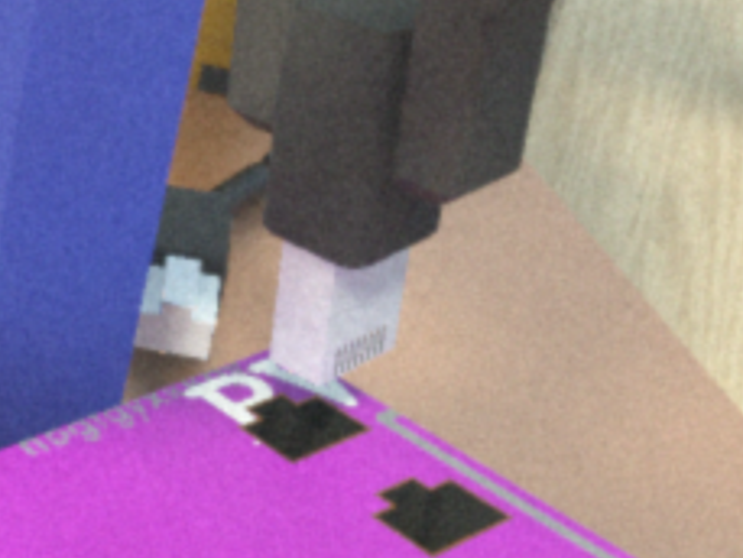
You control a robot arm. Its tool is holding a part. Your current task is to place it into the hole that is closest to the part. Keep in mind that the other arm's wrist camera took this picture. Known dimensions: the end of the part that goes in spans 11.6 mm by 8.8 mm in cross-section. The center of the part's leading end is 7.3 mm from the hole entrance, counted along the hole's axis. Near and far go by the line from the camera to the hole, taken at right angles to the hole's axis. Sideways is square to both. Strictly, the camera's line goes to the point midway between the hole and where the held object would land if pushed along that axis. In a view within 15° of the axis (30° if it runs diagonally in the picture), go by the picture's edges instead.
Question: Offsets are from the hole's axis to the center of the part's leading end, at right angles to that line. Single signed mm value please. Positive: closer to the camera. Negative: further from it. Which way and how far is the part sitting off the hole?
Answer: -3.6
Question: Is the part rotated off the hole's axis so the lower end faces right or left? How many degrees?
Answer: 6.2° right
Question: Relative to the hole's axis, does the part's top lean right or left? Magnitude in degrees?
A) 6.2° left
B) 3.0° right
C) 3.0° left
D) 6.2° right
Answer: A
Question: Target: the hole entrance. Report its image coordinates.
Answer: (305, 428)
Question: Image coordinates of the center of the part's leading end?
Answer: (331, 355)
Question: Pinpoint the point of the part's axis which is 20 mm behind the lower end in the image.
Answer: (355, 185)
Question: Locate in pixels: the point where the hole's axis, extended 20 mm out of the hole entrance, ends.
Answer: (350, 264)
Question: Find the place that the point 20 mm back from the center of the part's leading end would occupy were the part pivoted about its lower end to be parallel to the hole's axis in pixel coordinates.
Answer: (378, 186)
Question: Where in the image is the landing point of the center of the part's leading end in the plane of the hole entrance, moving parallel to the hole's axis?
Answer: (315, 413)
